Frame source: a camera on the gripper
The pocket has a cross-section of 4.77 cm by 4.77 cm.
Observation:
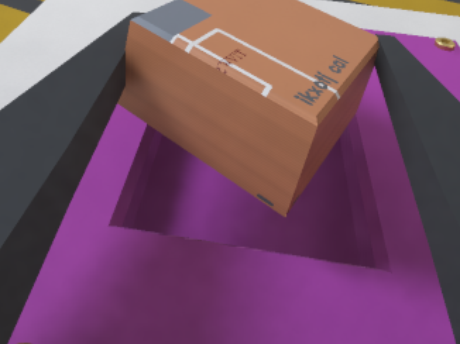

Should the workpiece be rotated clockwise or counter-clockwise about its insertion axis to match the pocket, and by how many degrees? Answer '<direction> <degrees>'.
counter-clockwise 26.3

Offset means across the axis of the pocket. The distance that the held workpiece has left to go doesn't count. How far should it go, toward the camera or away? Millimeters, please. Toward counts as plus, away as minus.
+1.0 mm

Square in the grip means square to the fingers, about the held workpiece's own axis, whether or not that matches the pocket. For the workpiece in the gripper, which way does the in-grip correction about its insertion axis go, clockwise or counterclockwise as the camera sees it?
counterclockwise

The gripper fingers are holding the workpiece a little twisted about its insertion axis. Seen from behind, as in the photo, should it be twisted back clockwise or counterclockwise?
Counterclockwise

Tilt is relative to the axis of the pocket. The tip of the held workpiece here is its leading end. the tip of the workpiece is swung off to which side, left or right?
left

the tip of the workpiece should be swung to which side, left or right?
right

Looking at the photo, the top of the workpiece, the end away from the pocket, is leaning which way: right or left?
right

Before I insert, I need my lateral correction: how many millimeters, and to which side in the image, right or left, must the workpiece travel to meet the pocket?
3.4 mm, right

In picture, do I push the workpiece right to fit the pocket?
Yes
